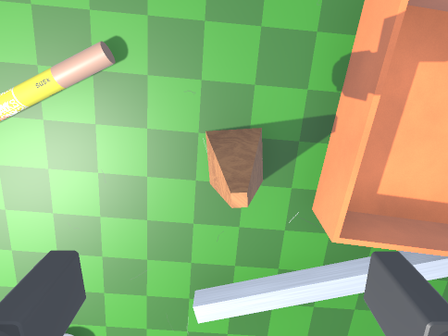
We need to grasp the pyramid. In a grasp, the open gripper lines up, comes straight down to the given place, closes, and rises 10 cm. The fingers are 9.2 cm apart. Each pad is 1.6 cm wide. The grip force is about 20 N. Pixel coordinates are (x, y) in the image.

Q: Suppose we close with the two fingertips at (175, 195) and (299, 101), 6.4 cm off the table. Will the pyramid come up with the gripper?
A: No.
